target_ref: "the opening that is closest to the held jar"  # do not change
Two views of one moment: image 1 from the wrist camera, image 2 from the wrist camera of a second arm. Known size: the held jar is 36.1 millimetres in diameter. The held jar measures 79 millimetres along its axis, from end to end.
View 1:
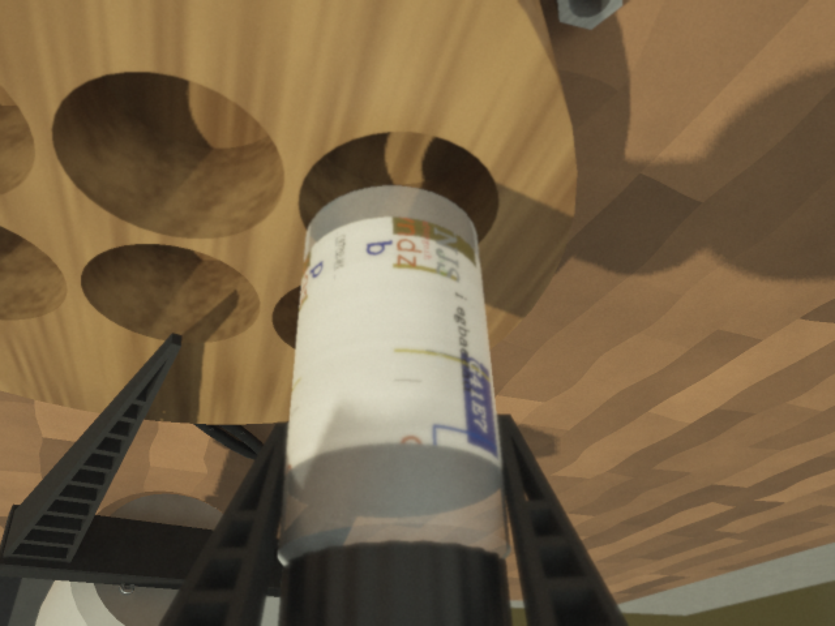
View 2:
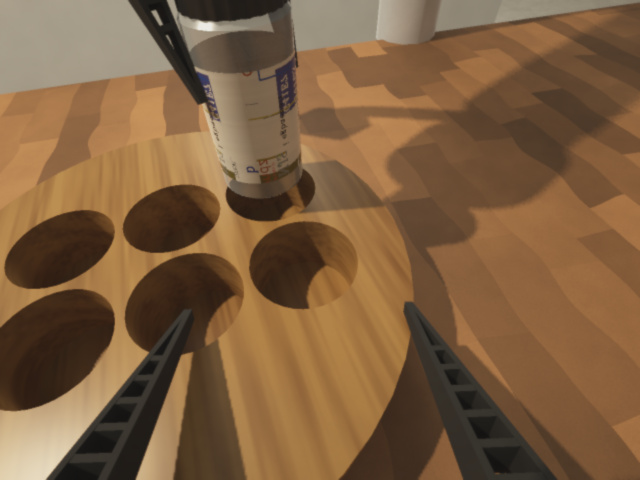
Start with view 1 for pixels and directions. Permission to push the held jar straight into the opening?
Yes. It's lined up and straight, so slide it straight in.
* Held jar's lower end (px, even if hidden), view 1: [391, 240]
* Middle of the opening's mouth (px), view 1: [399, 210]
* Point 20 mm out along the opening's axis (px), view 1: [400, 282]
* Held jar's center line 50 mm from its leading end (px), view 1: [394, 465]
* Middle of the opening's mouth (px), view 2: [270, 189]
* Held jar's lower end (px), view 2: [264, 175]
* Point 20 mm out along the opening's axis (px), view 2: [264, 154]
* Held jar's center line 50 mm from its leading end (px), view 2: [243, 60]
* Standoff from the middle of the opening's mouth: 9.1 mm
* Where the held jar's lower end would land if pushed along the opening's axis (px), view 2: [267, 189]
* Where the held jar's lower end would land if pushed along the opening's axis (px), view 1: [391, 209]
